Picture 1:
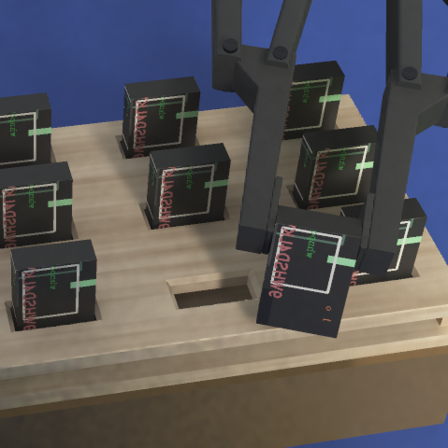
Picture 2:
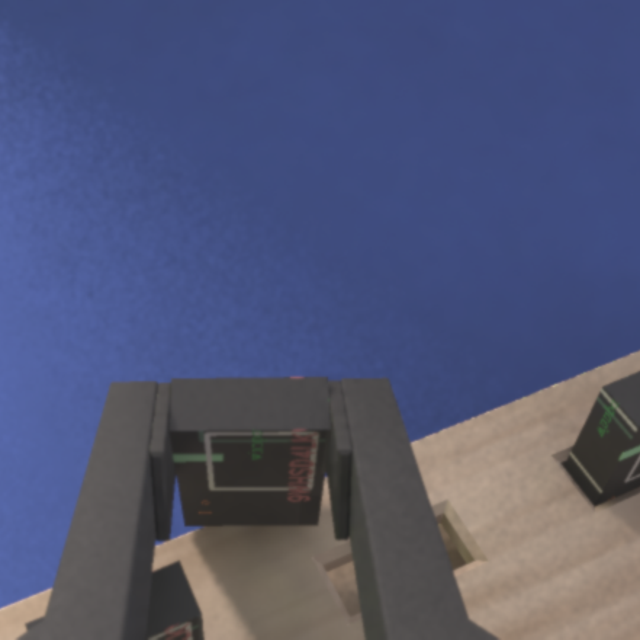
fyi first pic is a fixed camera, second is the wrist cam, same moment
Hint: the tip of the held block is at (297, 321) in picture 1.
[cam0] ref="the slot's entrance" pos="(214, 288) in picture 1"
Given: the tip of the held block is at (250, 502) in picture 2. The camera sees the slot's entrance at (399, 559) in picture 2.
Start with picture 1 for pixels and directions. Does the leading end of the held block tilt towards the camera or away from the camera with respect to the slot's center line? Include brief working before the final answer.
If it were straight, the held block would be seen about 43° from end-on
It's seen about 50° from end-on
Its top leans 50 - 43 = 7° away from the camera, so its leading end points towards the camera
So: towards
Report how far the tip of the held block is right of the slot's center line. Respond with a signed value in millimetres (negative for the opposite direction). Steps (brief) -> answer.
Leading end at (297, 321), slot at (214, 288)
Gap along the axis ≈ 2.1 mm
Pushed straight in, it lands at (296, 326)
Its miss has a component of 86.6 px right
Scale that way ≈ 3.3 px/mm
Offset = 86.6 / 3.3 = 26.2 mm
So: +26.2
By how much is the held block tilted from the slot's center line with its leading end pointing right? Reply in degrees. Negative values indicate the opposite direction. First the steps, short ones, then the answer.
Leading end at (297, 321)
30 mm back along its center line: (314, 244)
If it were straight, that would be at (311, 250)
The difference has a component of 2.0 px right
At about 3.56 px/mm, that's 2.0 / 3.56 = 0.6 mm
Its top leans asin(0.6 / 30) = 1° that way, so its leading end points left
So: -1
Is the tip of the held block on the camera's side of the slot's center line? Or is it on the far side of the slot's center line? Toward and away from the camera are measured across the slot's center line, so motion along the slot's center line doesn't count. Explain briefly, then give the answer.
Picture 1: leading end at (297, 321), slot at (214, 288)
Picture 2: leading end at (250, 502), slot at (399, 559)
Let g be the gap along the axis, d the offset away from picture 1's camera, and s the offset to the right in picture 1
s ≈ 26.2 mm
In picture 1 it looks -6.3 mm out along the axis: 0.7 g + 0.72 d - 0.03 s = -6.3
In picture 2 it looks 0.3 mm out along the axis: 0.45 g - 0.83 d - 0.33 s = 0.3
Solving: g = 2.1 mm, d = -9.7 mm
So: camera's side
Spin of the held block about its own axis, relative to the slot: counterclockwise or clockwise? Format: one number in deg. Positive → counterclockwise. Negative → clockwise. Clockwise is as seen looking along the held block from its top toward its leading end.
-24
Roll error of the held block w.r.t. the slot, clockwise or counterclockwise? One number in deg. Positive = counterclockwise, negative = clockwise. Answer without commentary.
-24
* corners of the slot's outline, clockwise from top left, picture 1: (171, 282), (248, 272), (258, 295), (179, 305)
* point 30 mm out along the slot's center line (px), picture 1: (223, 218)
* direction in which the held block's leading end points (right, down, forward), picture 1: [-0.05, 0.79, 0.61]
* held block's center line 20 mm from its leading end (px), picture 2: (250, 455)
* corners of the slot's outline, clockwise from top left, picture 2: (323, 561), (445, 508), (476, 557), (351, 613)
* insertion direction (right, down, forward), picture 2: [0.03, 0.69, 0.72]
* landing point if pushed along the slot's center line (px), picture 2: (250, 507)
